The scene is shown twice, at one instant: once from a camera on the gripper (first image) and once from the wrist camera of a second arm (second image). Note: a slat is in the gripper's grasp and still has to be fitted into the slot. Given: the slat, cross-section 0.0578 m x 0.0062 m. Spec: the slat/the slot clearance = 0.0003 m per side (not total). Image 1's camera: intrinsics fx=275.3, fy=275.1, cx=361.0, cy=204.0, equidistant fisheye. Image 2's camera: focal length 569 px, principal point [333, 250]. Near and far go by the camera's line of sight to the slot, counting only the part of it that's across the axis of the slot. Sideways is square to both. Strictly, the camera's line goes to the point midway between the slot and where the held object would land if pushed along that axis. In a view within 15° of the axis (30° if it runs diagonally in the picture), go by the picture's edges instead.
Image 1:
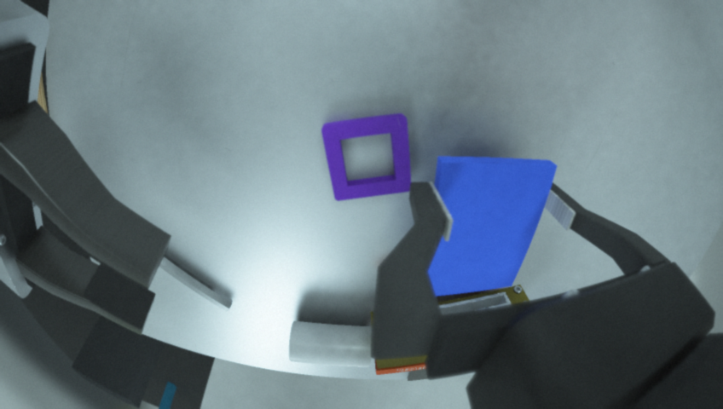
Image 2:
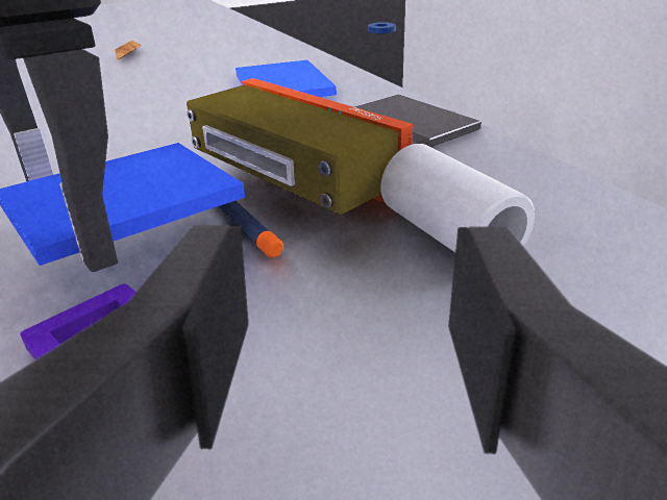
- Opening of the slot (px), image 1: [463, 308]
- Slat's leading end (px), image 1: [467, 288]
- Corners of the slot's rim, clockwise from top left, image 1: [416, 312], [503, 294], [507, 302], [418, 320]
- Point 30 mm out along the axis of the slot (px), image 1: [470, 274]
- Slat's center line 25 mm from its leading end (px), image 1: [478, 256]
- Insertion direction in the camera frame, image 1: [0.12, 0.85, 0.50]
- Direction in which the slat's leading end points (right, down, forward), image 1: [0.01, 0.85, 0.52]
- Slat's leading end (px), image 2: [209, 167]
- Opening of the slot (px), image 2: [243, 154]
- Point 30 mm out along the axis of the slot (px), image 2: [186, 176]
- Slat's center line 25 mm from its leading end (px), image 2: [154, 183]
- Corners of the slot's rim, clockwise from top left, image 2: [205, 132], [285, 165], [286, 180], [207, 145]
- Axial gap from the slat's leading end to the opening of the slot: 18.4 mm
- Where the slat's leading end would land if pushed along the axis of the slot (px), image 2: [244, 155]
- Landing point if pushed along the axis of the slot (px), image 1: [463, 307]

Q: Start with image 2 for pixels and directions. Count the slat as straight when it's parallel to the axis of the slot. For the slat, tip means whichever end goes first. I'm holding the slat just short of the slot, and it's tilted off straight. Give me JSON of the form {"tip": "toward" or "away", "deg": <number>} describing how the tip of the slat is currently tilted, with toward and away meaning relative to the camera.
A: {"tip": "toward", "deg": 5}

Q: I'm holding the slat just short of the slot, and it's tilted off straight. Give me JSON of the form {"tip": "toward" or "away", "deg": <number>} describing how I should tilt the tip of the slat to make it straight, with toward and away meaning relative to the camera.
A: {"tip": "away", "deg": 5}

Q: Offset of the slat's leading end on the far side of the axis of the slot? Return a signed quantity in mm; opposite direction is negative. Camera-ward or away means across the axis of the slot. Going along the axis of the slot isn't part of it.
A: -0.1

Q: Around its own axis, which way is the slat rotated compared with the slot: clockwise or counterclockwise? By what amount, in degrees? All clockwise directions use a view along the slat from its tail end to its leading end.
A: 0°

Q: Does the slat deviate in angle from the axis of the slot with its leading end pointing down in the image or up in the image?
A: Down

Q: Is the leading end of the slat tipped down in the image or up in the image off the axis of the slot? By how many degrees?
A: 4° down
